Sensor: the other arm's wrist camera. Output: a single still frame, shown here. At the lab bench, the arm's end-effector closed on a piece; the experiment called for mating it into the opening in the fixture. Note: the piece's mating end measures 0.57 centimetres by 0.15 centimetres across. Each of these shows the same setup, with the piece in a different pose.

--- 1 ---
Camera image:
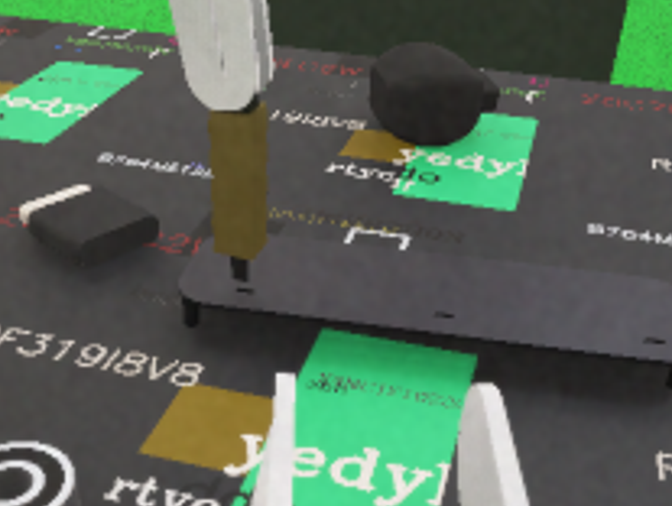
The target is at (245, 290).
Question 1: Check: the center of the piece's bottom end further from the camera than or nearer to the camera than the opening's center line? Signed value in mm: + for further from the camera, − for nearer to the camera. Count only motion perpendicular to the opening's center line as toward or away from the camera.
0
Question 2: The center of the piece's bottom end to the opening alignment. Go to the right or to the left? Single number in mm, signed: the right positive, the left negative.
1
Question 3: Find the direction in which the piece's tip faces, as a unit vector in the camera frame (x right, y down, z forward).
[-0.04, 0.78, 0.63]

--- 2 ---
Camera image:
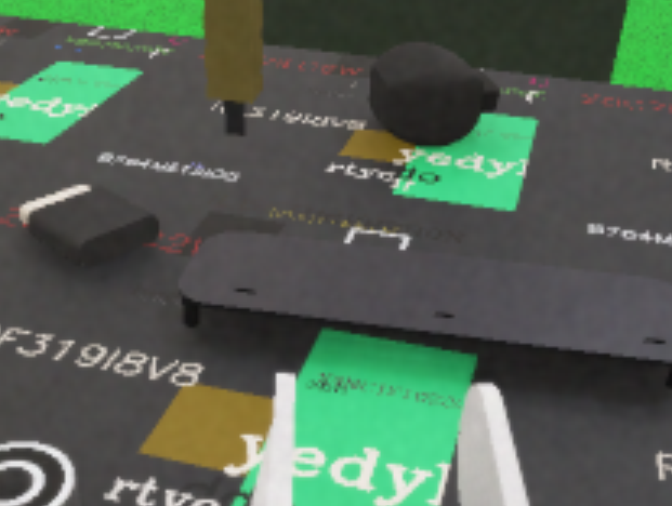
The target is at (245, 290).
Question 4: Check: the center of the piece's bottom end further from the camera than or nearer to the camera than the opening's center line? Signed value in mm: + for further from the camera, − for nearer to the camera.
0
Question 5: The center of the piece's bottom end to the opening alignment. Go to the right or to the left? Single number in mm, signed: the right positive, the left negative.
1
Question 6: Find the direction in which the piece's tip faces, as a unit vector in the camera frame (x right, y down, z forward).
[-0.04, 0.79, 0.61]

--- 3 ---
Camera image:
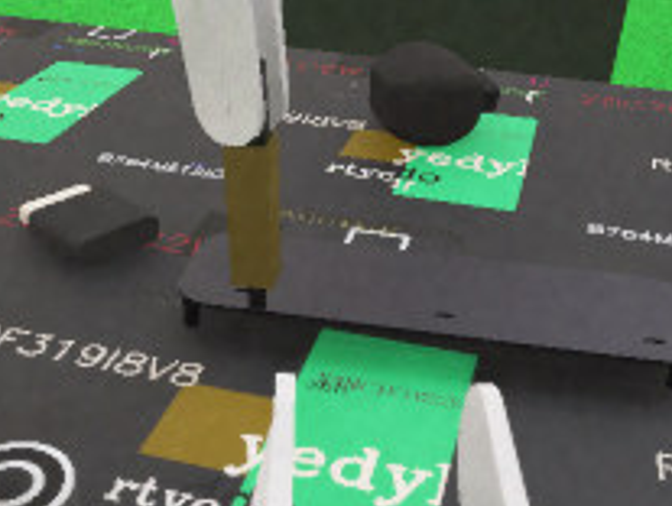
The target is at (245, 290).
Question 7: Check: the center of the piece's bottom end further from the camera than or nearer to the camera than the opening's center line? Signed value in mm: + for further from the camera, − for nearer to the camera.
-10
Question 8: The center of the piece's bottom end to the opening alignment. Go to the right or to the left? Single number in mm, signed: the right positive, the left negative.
-4
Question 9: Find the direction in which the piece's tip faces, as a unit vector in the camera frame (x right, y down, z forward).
[-0.01, 0.74, 0.67]

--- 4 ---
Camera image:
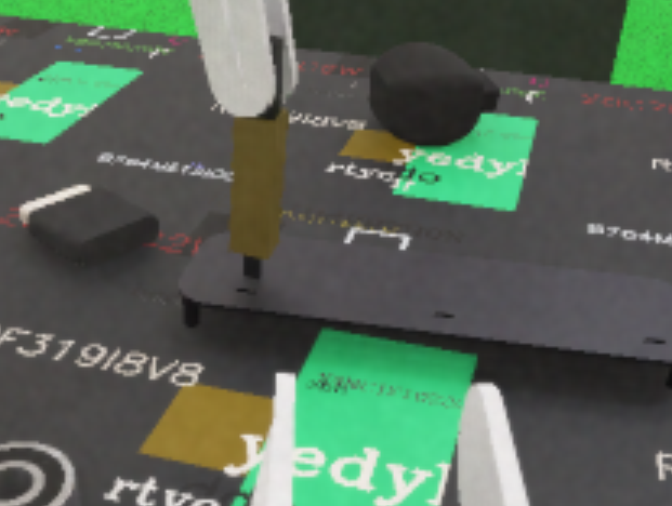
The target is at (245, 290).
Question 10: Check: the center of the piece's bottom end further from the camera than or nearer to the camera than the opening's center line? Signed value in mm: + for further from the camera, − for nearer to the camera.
7
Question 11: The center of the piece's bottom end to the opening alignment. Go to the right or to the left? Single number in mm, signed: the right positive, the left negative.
-2
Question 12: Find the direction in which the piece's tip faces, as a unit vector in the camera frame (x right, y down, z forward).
[-0.09, 0.75, 0.65]

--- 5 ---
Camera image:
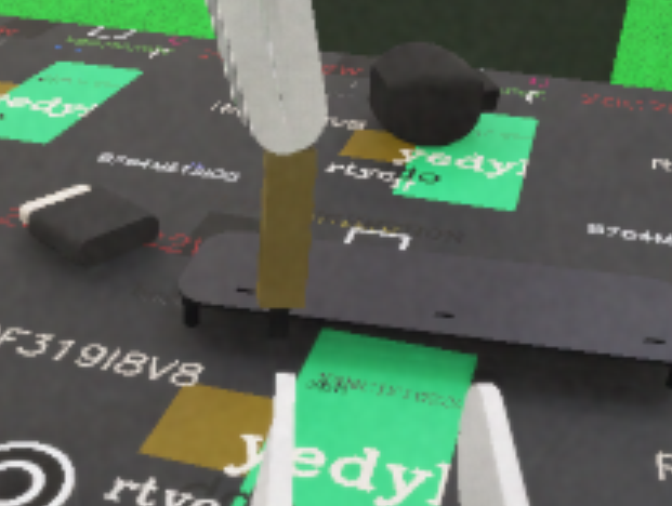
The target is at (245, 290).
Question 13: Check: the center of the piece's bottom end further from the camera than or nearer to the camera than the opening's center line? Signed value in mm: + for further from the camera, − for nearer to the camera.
-26
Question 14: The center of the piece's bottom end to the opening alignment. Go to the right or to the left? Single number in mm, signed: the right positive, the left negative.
-9
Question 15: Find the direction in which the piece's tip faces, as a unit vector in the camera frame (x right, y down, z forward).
[-0.09, 0.89, 0.46]

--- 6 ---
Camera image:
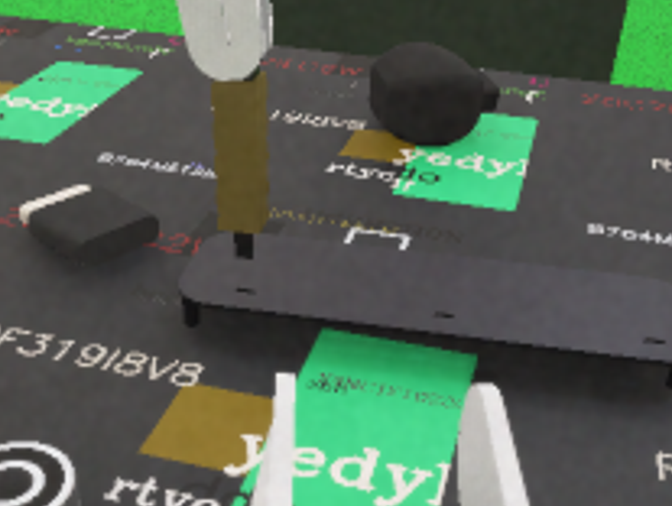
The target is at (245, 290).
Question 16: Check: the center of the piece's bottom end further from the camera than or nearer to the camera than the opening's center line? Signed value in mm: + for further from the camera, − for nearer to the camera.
0
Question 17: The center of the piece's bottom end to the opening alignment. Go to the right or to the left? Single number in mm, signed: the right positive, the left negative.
0
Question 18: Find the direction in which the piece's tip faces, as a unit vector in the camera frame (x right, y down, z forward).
[-0.02, 0.79, 0.61]

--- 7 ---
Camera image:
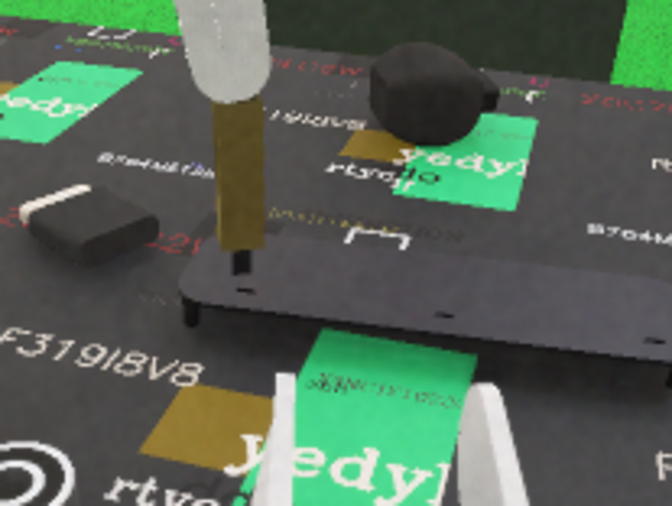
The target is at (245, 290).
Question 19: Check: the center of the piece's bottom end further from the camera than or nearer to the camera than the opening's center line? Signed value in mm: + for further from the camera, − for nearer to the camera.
-5
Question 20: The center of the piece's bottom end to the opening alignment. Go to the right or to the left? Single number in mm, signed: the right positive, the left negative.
1
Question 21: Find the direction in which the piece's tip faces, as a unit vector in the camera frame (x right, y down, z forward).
[-0.03, 0.77, 0.63]

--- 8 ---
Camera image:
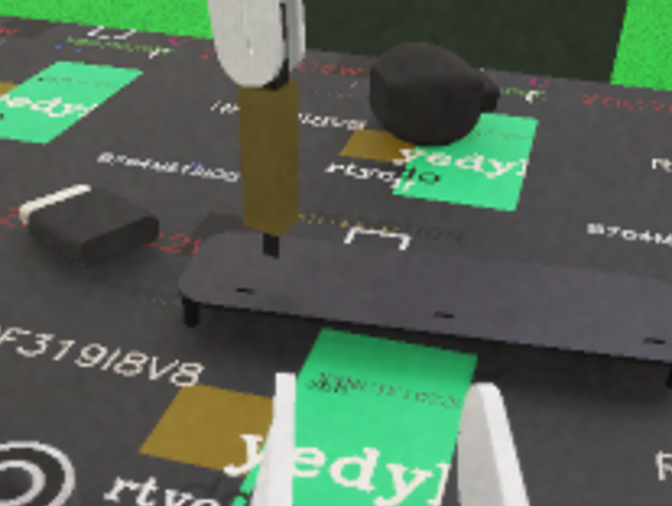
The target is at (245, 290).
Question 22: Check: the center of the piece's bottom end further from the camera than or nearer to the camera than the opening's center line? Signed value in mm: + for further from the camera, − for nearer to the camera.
6
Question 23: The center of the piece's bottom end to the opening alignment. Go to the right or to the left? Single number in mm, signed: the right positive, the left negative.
-8
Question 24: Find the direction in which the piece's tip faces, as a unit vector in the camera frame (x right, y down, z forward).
[-0.01, 0.76, 0.65]
